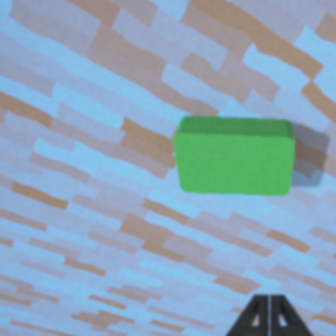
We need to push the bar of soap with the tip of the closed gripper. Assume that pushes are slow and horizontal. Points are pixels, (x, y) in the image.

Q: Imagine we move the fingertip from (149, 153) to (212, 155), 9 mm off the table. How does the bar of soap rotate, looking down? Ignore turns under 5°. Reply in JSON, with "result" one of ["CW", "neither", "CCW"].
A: {"result": "neither"}
